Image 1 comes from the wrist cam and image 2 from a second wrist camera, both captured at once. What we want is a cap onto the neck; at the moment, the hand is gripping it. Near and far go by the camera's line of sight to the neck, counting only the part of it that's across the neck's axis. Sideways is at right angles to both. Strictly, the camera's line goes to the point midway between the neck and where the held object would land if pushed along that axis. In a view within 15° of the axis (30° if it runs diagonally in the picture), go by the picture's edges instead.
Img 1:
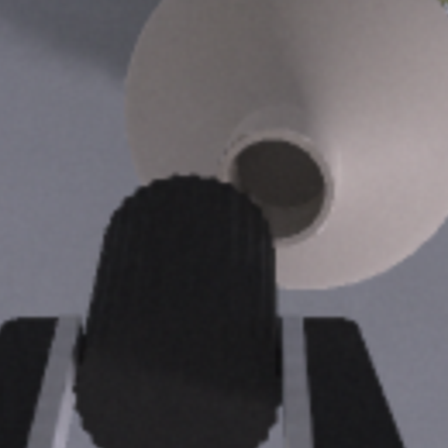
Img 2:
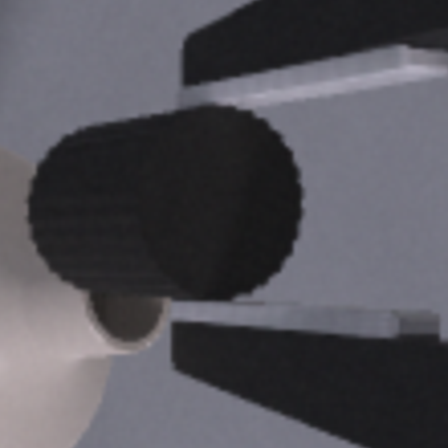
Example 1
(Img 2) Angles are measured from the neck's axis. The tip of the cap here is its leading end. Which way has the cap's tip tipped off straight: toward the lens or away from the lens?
Away from the lens, by 13°.
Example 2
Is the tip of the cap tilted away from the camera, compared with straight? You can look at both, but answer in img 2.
Yes
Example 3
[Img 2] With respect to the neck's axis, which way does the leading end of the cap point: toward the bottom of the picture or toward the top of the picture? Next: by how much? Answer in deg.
Up, 5 degrees
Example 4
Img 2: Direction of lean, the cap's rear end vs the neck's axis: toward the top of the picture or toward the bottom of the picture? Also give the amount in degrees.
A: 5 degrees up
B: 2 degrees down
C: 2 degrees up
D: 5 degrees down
D
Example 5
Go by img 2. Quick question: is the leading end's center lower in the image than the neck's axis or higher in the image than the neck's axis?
Higher
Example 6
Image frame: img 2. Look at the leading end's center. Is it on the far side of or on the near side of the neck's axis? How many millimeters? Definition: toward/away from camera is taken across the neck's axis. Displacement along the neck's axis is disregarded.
Near side, 4.8 mm
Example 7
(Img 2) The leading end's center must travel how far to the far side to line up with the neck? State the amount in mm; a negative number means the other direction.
4.8
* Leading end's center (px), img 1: [188, 251]
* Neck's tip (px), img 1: [274, 189]
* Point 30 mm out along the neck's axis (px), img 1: [240, 291]
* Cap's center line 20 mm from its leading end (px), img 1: [180, 362]
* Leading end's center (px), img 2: [102, 209]
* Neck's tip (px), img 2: [127, 293]
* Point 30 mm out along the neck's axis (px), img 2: [319, 265]
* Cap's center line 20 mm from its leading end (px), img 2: [196, 204]
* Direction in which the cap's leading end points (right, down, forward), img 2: [-0.36, -0.05, 0.93]
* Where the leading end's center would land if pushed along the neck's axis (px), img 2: [82, 214]
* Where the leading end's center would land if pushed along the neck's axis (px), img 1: [194, 239]
